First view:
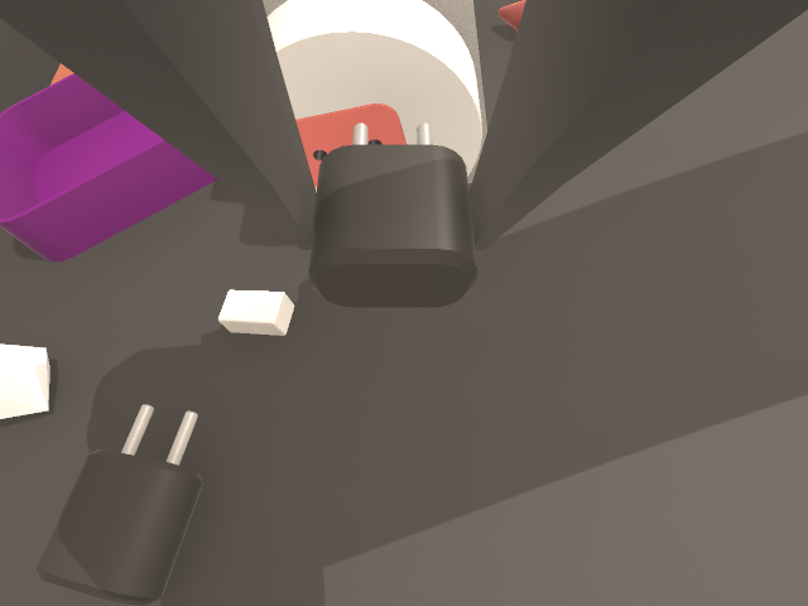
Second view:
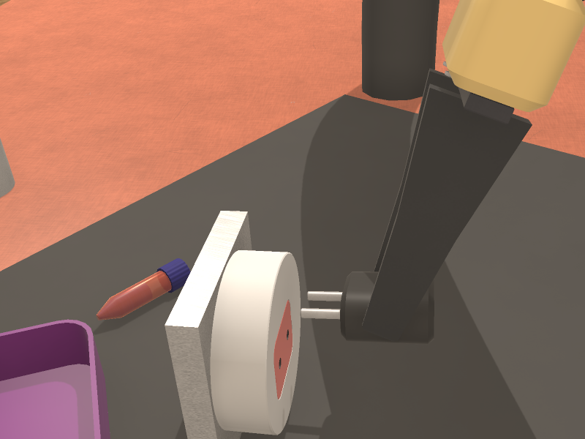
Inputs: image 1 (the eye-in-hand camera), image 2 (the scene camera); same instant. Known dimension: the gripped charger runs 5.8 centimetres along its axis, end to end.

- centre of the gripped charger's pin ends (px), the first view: (392, 128)
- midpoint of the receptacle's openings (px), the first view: (347, 150)
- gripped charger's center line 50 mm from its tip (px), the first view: (392, 260)
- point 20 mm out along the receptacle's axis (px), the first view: (344, 195)
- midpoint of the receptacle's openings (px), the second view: (284, 348)
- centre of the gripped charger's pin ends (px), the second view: (304, 304)
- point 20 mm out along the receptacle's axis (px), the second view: (328, 351)
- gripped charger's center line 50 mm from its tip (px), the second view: (415, 307)
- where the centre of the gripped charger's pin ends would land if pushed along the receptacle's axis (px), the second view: (289, 303)
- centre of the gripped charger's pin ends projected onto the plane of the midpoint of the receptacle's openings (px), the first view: (392, 112)
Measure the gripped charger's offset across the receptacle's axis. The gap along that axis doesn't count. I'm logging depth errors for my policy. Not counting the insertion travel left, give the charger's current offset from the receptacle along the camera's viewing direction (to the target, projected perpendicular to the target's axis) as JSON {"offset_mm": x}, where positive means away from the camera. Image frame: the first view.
{"offset_mm": -16}
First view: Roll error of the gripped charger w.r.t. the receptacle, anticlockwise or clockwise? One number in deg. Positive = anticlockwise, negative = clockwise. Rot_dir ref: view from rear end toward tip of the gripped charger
-14
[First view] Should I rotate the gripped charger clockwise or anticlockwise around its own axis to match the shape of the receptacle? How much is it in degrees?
anticlockwise, 14 degrees
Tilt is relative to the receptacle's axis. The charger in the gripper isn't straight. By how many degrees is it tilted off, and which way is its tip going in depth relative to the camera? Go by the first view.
2°, tip away from the camera
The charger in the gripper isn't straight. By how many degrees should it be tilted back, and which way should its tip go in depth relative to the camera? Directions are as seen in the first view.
2°, tip toward the camera
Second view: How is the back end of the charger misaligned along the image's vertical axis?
Tilted up
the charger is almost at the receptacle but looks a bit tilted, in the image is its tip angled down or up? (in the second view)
its tip is angled down.
